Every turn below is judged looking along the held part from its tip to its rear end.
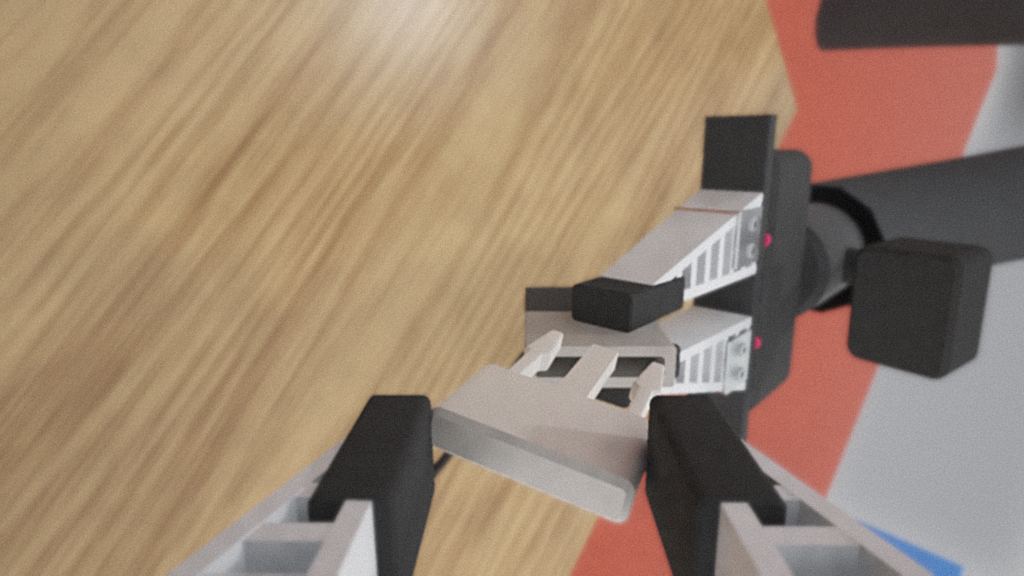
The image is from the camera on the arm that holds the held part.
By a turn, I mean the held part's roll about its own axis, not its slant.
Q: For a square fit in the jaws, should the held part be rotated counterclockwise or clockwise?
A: Clockwise
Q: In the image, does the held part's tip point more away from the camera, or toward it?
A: Away
